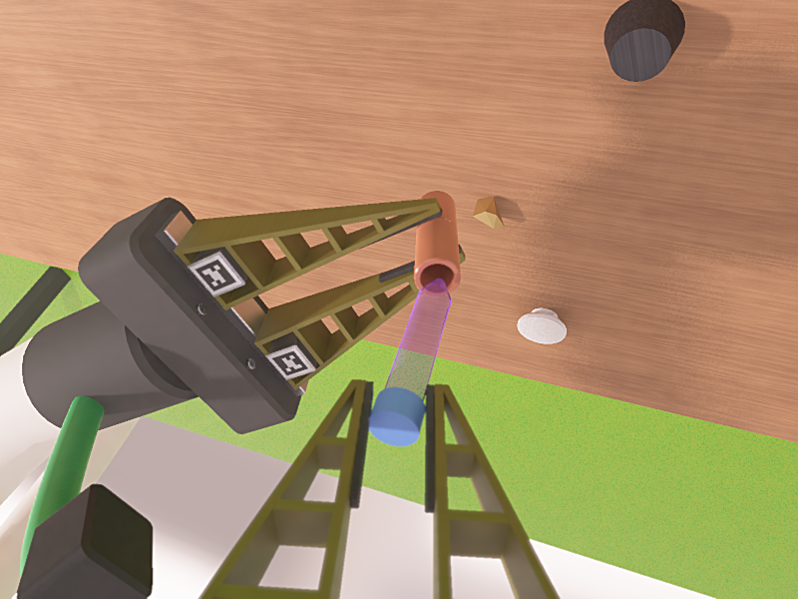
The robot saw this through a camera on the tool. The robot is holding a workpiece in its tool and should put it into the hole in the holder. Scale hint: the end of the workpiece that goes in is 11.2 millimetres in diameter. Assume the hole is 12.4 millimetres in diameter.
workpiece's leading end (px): (440, 281)
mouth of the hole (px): (437, 278)
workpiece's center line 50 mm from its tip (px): (406, 385)
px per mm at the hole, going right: 2.9
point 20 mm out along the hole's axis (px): (437, 313)
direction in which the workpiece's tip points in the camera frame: [0.24, -0.60, 0.76]
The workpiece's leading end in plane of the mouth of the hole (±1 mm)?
yes
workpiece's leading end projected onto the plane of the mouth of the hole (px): (439, 280)
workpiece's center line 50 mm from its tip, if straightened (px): (442, 385)
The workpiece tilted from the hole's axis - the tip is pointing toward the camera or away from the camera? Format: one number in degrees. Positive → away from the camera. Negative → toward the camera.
-1
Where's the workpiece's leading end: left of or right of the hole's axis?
right
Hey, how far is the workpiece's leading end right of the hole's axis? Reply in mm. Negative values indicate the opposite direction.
0.9
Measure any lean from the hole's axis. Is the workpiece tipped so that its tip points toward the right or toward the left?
Its tip points toward the right.
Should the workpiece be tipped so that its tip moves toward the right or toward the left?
Its tip should move toward the left.
